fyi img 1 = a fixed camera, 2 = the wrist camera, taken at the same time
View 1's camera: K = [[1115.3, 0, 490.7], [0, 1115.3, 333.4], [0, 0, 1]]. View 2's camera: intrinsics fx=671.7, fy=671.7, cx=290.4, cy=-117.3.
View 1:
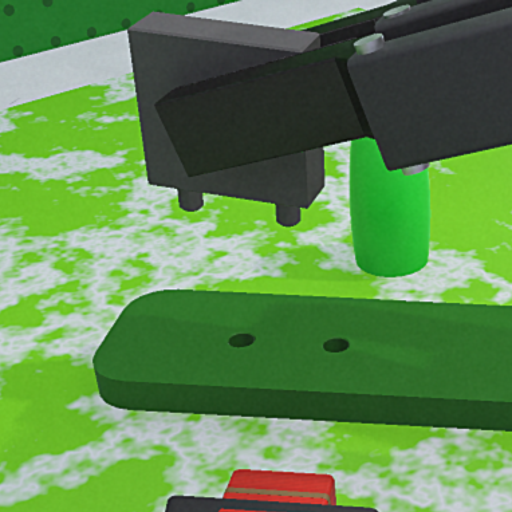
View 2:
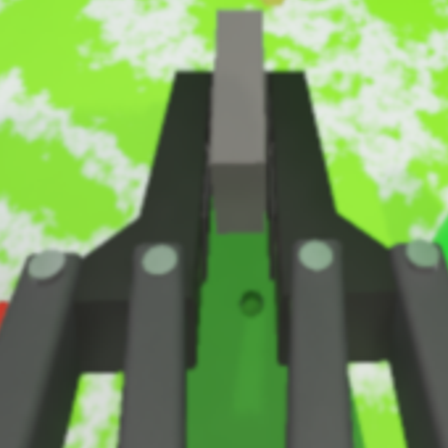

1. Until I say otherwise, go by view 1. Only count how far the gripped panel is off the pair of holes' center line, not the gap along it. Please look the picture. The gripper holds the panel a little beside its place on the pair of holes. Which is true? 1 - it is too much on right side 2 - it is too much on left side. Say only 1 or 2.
2

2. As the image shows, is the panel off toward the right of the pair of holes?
No

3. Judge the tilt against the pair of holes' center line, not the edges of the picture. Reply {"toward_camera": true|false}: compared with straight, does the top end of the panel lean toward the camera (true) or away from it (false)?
{"toward_camera": true}

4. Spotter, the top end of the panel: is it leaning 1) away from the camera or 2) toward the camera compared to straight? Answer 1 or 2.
2

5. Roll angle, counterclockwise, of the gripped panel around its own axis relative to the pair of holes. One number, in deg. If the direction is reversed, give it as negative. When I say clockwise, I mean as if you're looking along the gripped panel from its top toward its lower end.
-8

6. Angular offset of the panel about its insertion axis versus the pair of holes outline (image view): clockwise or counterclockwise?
clockwise

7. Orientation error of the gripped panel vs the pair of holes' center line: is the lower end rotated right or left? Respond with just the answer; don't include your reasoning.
Left

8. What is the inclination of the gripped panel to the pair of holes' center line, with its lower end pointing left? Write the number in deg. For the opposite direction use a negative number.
+2

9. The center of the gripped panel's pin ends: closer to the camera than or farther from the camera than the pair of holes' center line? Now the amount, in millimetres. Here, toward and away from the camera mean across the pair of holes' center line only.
Farther, 2.0 mm

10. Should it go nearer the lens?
Yes

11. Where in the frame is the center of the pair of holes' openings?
(288, 341)

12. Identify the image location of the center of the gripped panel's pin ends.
(239, 214)

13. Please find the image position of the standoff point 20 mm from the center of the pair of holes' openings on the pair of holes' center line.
(280, 258)

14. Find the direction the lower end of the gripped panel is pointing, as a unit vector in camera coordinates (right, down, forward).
[-0.05, 0.82, 0.57]

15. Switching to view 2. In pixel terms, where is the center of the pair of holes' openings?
(245, 257)

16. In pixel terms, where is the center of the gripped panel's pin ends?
(242, 168)

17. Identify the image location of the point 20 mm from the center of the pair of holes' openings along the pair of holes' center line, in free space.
(246, 220)

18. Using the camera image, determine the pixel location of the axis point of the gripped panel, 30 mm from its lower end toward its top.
(239, 97)

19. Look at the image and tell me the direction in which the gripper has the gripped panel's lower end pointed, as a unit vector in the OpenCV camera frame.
[-0.03, 0.74, 0.67]

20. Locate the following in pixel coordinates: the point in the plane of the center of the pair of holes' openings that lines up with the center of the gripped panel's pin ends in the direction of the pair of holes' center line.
(241, 227)

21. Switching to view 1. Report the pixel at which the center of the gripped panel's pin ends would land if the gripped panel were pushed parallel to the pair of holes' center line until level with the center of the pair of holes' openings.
(254, 340)
